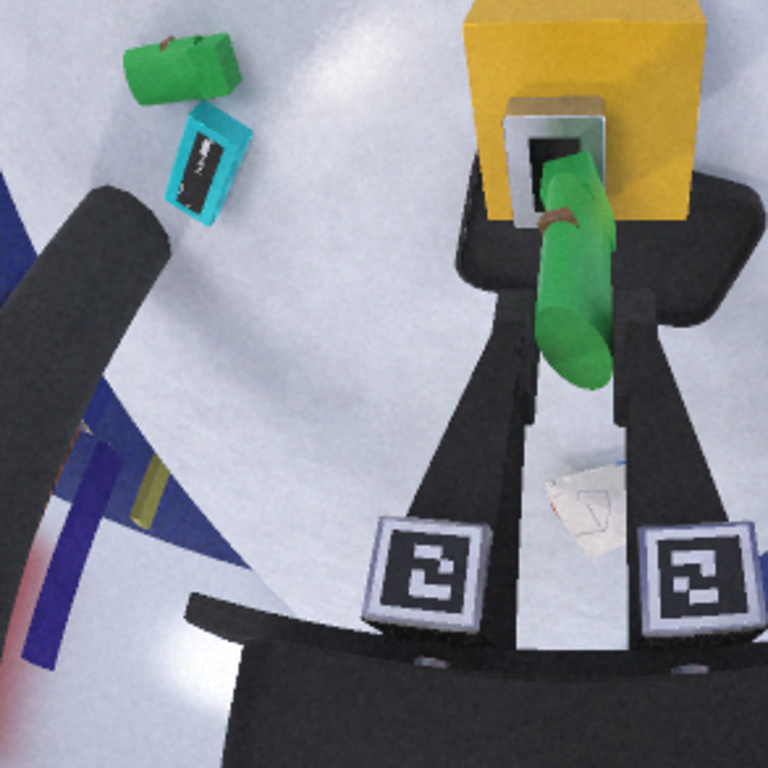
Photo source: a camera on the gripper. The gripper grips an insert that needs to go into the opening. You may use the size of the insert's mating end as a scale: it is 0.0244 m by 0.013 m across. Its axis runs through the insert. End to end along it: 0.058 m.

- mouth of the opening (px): [556, 176]
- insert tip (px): [580, 188]
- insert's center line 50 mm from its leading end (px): [575, 324]
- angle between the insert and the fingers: 0°
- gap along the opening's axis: 0.1 mm
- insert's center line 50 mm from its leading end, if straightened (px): [575, 324]
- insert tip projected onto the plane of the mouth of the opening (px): [580, 188]
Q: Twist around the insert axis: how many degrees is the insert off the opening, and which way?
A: 17°, counterclockwise
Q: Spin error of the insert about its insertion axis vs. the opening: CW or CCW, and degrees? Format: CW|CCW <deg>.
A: CCW 17
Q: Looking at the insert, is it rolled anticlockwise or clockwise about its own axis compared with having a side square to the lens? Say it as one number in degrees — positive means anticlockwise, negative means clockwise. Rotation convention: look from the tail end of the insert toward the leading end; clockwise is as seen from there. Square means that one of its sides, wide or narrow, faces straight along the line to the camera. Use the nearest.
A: 20
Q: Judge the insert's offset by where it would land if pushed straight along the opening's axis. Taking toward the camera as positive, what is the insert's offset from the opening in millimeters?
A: -3.6 mm
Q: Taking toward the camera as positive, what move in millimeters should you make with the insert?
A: 3.6 mm
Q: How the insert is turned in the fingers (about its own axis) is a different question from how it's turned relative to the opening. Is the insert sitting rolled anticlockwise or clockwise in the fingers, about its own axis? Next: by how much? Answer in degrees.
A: anticlockwise, 17°
